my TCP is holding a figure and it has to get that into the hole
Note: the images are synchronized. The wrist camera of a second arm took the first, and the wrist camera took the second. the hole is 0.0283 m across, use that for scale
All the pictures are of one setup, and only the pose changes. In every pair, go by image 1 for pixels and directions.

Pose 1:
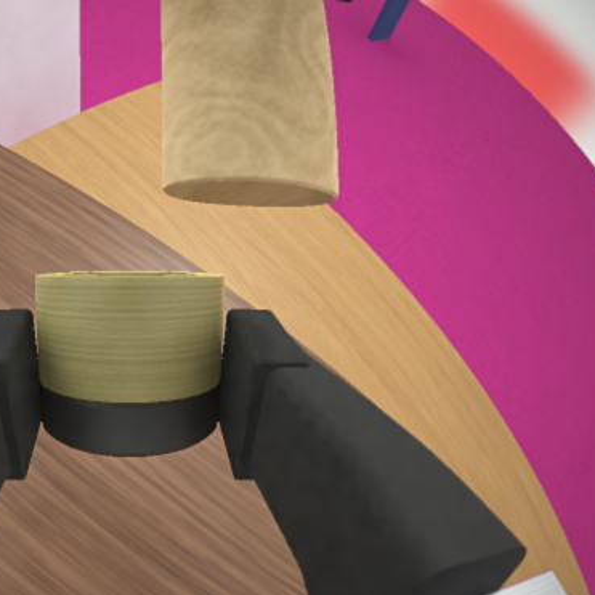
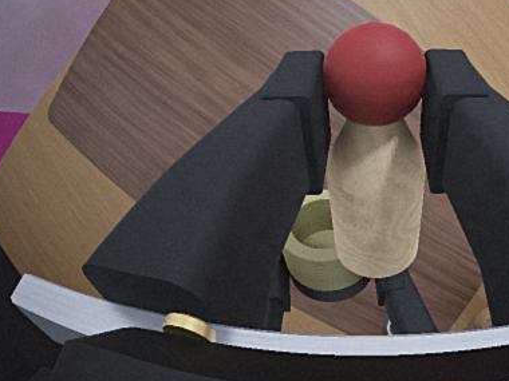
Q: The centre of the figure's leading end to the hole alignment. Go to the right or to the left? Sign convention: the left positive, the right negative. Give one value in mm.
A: 22
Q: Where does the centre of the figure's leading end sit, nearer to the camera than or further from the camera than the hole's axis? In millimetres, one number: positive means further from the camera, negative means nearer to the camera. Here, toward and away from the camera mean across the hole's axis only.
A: -23

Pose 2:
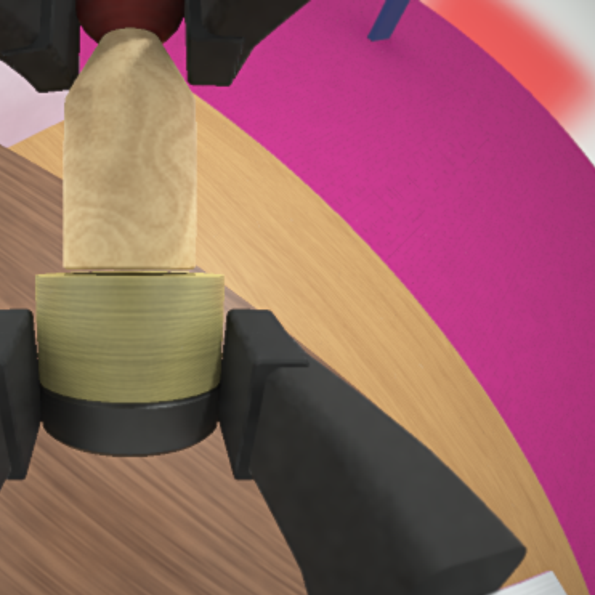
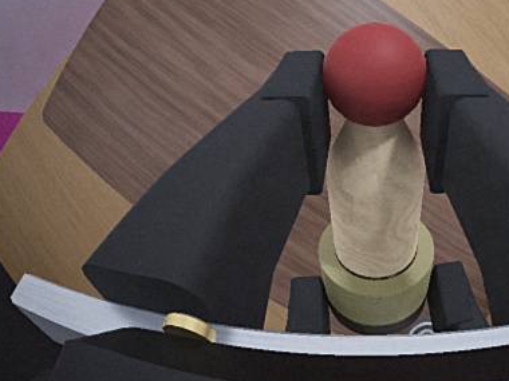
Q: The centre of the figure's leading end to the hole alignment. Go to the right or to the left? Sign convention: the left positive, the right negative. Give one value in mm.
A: 0
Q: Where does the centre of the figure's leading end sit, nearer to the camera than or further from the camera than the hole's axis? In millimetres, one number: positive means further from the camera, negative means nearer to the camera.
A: 0

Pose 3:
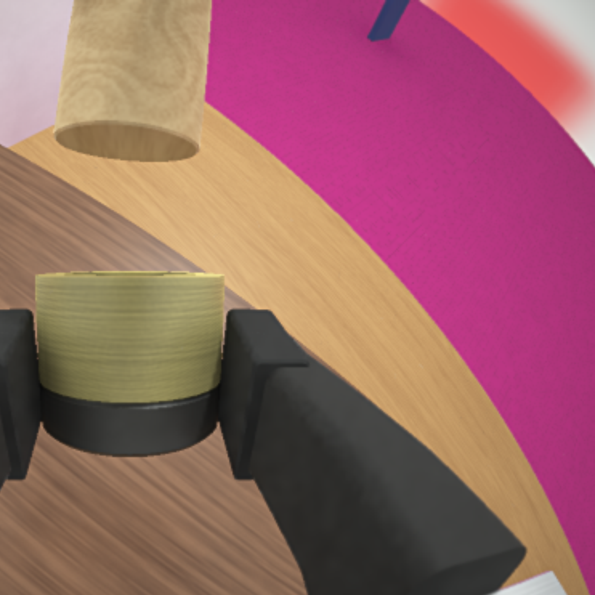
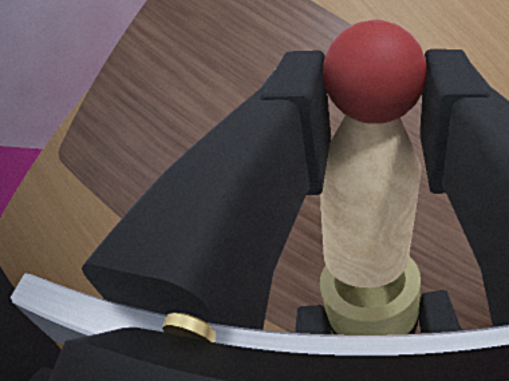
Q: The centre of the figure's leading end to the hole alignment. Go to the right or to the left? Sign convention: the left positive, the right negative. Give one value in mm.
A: -1
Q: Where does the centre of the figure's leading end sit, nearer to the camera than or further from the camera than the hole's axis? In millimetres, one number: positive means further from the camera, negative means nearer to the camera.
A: -10

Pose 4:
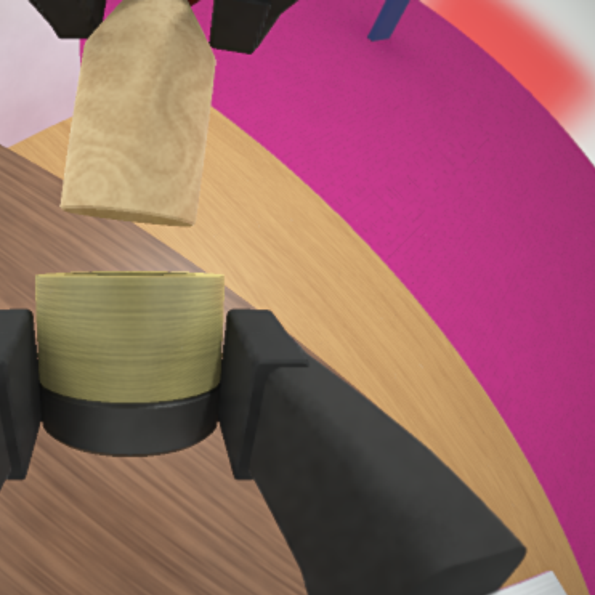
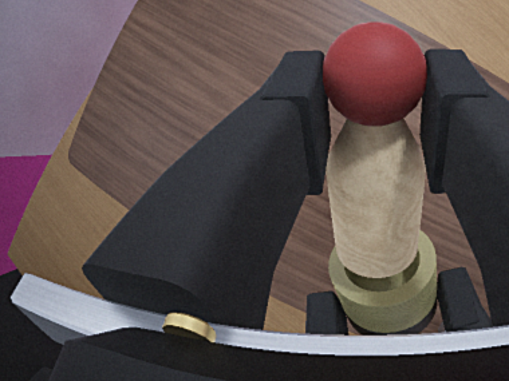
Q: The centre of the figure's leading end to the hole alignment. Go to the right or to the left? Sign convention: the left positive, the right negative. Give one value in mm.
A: 0
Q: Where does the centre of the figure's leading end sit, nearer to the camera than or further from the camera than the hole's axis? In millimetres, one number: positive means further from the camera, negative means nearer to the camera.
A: -2

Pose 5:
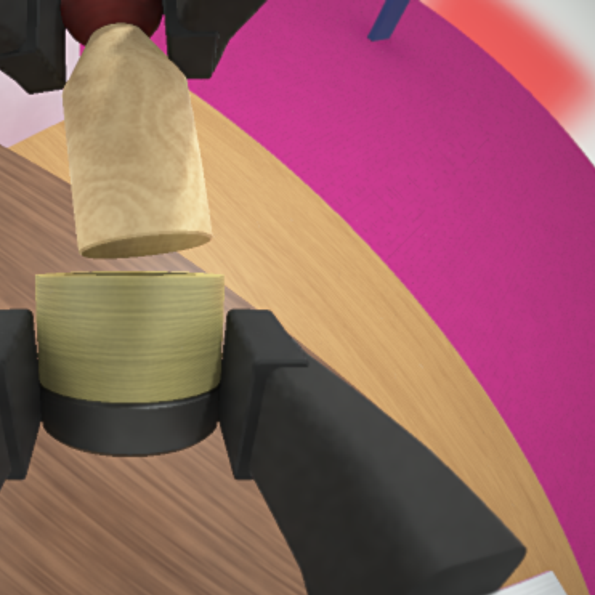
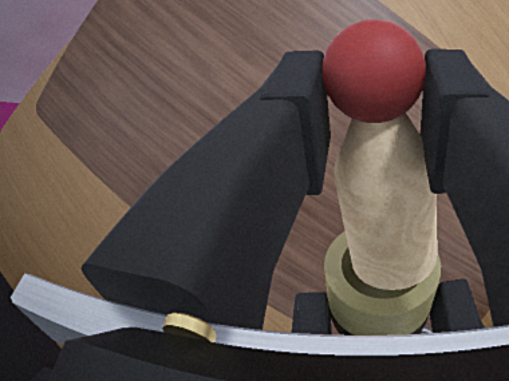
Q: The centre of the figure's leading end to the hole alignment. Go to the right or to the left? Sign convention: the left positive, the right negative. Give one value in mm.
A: 3
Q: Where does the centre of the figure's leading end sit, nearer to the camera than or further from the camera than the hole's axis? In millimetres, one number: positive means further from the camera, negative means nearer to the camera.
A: -2

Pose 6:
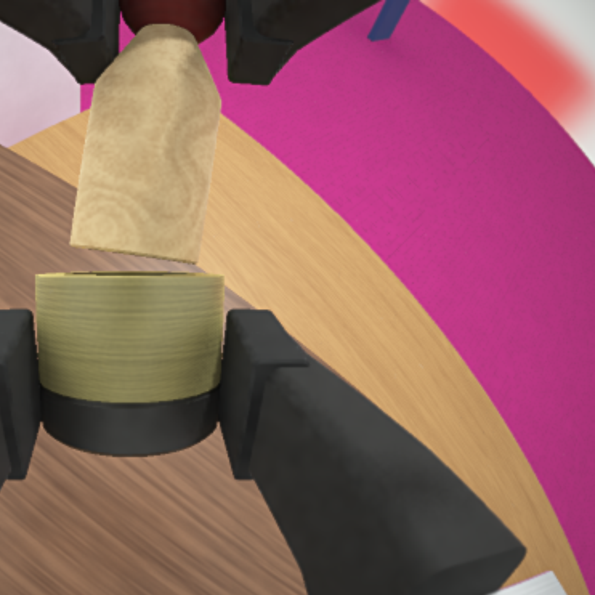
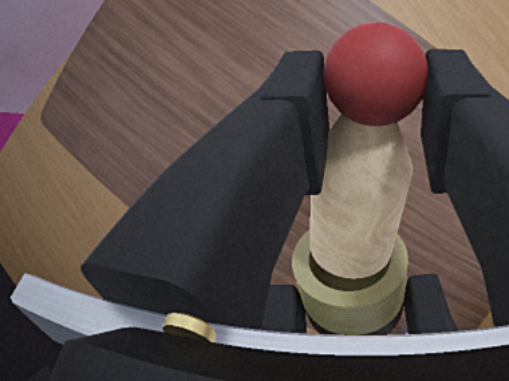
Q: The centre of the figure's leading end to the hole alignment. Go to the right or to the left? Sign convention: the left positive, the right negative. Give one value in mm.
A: 1
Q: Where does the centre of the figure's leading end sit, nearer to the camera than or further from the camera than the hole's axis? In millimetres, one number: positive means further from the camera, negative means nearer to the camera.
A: 2
